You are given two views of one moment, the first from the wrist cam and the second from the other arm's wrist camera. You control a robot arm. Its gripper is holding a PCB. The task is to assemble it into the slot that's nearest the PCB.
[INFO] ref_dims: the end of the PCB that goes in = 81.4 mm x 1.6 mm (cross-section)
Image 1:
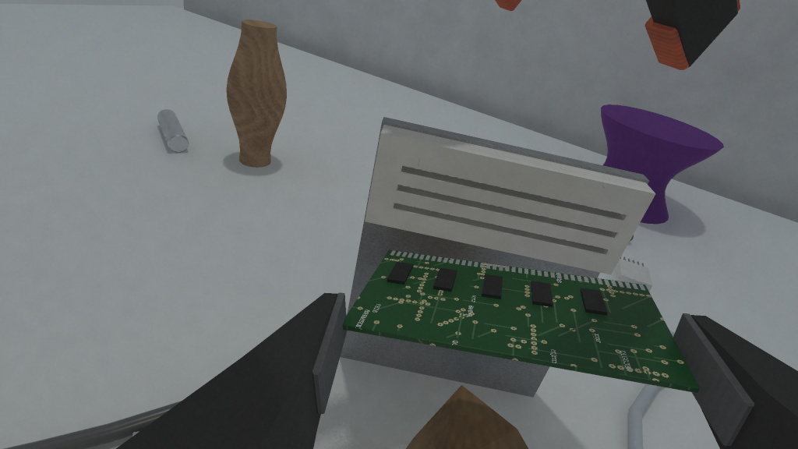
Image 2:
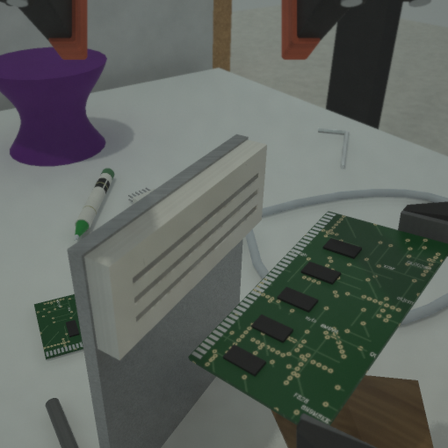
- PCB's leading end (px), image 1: (509, 268)
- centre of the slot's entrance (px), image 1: (501, 229)
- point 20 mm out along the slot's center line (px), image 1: (507, 260)
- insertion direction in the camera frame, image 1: [0.09, -0.50, 0.86]
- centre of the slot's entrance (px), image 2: (206, 255)
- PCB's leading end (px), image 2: (266, 277)
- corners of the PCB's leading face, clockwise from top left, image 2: (325, 213), (325, 216), (192, 355), (191, 352)
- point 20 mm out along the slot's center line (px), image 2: (254, 273)
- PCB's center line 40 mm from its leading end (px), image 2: (376, 321)
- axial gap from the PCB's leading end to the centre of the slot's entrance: 24 mm
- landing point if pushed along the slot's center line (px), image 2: (206, 255)
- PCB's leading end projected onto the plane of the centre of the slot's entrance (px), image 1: (501, 229)
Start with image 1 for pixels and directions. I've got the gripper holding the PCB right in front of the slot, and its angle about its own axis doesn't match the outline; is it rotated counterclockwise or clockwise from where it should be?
It's rotated 11° counterclockwise from where it should be.
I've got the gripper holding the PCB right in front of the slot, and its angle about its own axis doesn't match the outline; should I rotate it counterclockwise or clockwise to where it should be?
Rotate it 11° clockwise.
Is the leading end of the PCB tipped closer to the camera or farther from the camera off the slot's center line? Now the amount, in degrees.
farther, 11°
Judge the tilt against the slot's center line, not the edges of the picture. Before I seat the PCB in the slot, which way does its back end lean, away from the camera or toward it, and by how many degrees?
Toward the camera, by 11 degrees.
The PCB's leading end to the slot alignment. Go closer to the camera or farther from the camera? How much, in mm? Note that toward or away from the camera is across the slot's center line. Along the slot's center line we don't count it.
0 mm
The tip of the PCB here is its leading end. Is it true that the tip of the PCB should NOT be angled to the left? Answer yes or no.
no
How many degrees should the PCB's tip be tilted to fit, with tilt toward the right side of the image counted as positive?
-6°
